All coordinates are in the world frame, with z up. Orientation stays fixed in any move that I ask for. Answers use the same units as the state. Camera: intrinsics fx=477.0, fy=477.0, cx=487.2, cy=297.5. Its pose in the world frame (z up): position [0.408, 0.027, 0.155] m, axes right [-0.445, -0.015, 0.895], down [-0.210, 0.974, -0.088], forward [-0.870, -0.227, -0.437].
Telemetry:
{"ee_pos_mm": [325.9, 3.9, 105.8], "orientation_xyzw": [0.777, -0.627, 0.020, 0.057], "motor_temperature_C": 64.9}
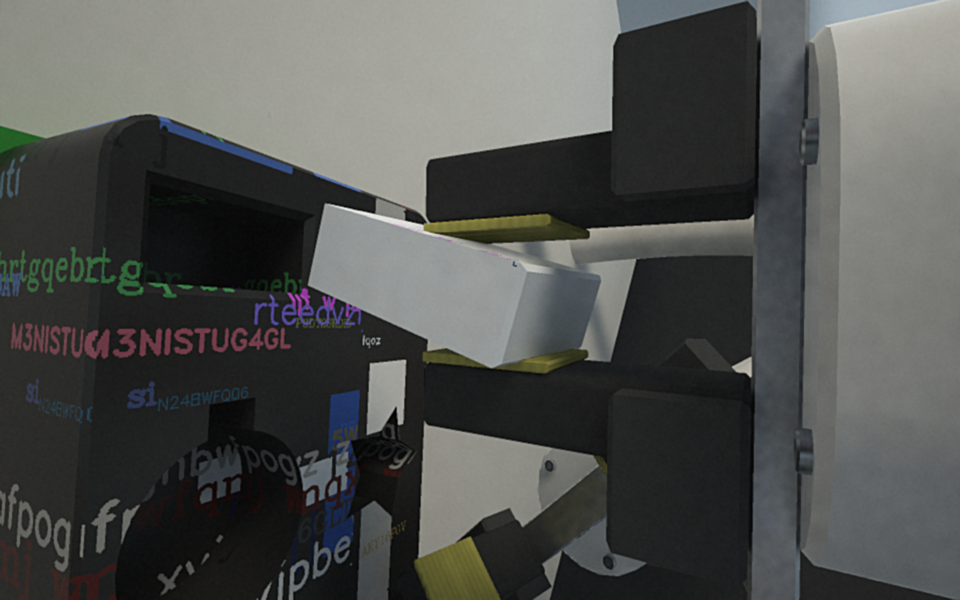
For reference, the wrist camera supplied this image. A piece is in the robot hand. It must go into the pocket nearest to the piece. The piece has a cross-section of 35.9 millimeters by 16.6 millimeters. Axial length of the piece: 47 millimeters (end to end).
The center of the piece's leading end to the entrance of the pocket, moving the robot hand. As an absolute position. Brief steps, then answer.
Now at [325.9, 3.9, 105.8]
Move by [13.1, -1.3, -29.4]
x: 325.9 + 13.1 = 339.0
y: 3.9 - 1.3 = 2.6
z: 105.8 - 29.4 = 76.4
Answer: [339.0, 2.6, 76.4]
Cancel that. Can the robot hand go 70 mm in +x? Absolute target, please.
[395.9, 3.9, 105.8]
